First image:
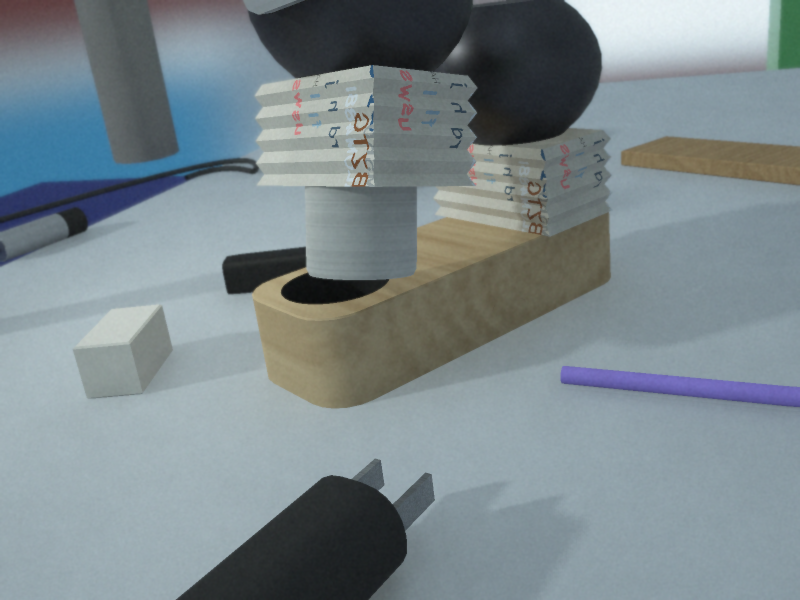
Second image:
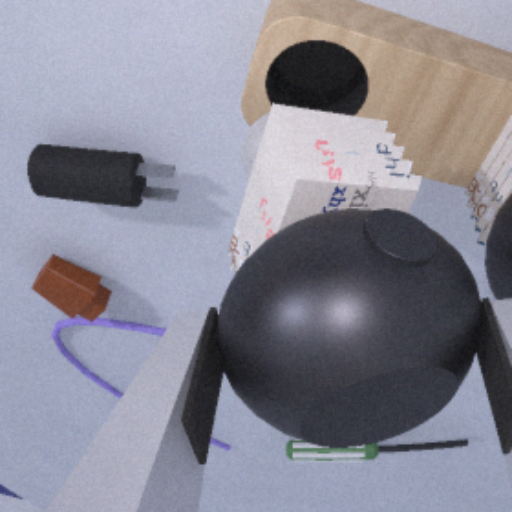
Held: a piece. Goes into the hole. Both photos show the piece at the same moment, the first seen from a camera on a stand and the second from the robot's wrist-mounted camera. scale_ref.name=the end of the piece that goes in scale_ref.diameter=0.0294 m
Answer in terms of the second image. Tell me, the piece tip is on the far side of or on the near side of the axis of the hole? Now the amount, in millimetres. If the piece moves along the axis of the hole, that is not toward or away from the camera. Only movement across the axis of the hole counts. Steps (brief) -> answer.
The second image: tip at [287, 145], hole at [317, 86]
The first image: tip at [361, 273], hole at [335, 283]
Let g be the gap along the axis, d the offset away from the second image's camera, and s the offset to the right in the second image
s ≈ -7.8 mm
In the second image it looks 18.8 mm out along the axis: 0.51 g + 0.86 d + 0.04 s = 18.8
In the first image it looks 1.5 mm out along the axis: 0.94 g - 0.23 d + 0.24 s = 1.5
Solving: g = 7.9 mm, d = 17.5 mm
So: far side, 17.5 mm
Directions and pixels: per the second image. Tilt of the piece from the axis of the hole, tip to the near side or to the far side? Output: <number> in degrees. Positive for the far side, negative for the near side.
2
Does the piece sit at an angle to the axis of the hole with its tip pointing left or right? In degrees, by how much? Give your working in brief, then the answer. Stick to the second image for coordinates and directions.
Tip at [287, 145]
50 mm back along its center line: [326, 261]
If it were straight, that would be at [275, 268]
The difference has a component of 50.9 px right
At about 4.13 px/mm, that's 50.9 / 4.13 = 12.3 mm
Its rear end leans asin(12.3 / 50) = 14° that way, so its tip points left
So: left, 14°
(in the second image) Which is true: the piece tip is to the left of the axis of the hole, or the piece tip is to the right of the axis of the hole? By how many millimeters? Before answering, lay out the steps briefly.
Tip at [287, 145], hole at [317, 86]
Gap along the axis ≈ 7.8 mm
Pushed straight in, it lands at [288, 130]
Its miss has a component of 24.7 px left
Scale that way ≈ 3.17 px/mm
Offset = 24.7 / 3.17 = 7.8 mm
So: left, 7.8 mm
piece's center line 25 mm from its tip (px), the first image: [361, 179]
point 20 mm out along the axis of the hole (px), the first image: [324, 217]
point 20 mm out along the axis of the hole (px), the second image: [315, 123]
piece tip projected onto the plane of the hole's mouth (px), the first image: [365, 300]
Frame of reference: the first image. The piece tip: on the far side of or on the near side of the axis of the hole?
near side
